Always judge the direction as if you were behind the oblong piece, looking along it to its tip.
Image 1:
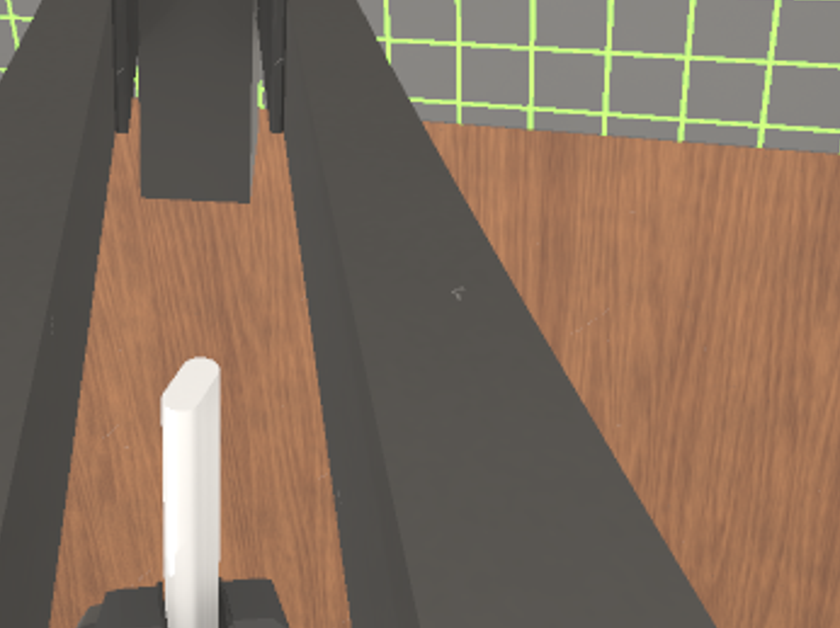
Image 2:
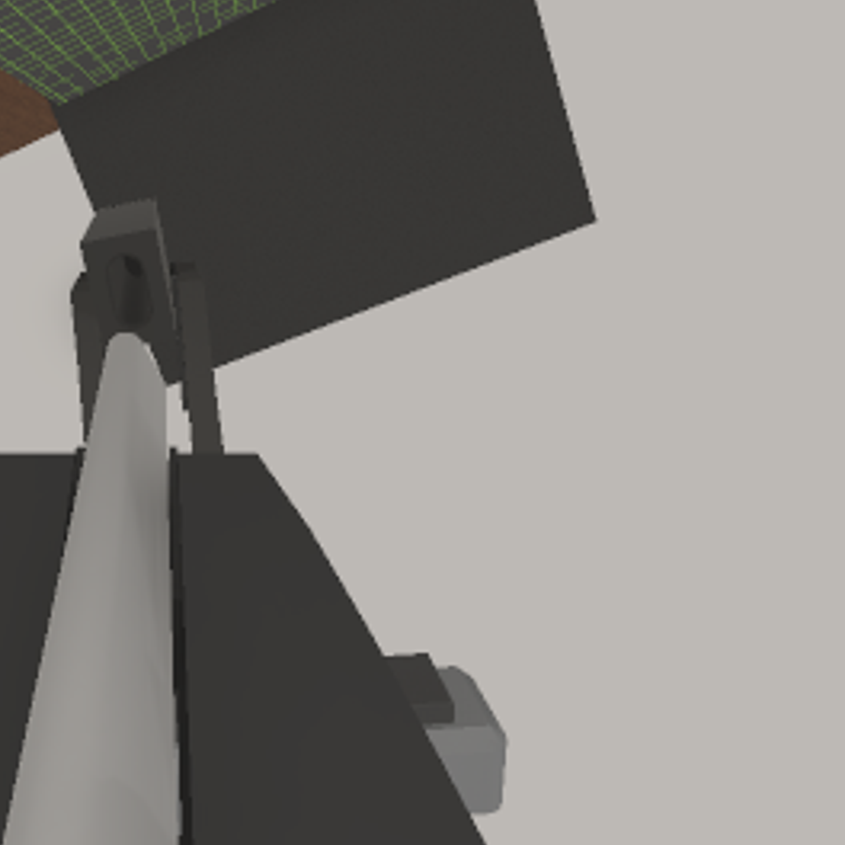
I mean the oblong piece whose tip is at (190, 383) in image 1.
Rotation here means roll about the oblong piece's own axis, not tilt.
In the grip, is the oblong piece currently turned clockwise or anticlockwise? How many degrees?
anticlockwise, 29 degrees
